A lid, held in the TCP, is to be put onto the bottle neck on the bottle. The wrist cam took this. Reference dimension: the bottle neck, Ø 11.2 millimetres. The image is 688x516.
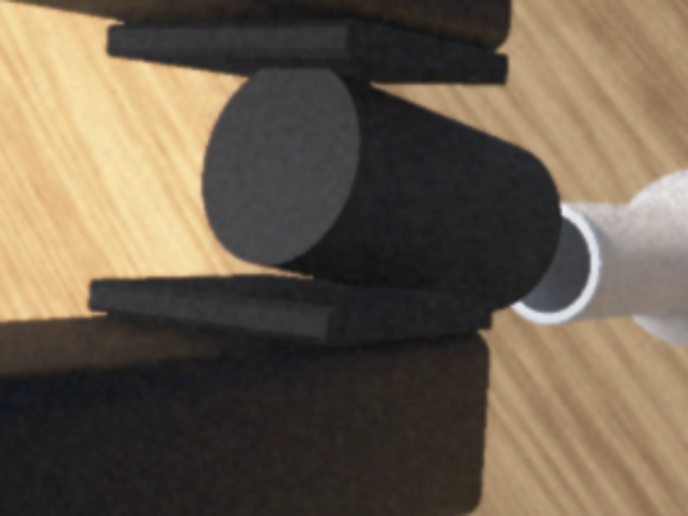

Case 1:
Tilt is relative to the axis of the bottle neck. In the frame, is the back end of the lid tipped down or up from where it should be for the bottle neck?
up
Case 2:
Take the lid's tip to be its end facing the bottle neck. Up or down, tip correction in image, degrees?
Up 10°
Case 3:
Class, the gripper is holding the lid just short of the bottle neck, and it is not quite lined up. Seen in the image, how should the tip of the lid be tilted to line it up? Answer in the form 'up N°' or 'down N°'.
up 10°
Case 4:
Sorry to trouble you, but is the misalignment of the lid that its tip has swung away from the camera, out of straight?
No
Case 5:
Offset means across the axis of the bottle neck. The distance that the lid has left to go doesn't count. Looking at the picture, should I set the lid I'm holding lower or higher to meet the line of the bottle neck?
lower
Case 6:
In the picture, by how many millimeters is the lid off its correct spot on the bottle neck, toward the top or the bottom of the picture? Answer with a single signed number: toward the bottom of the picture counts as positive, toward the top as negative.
-3.1 mm
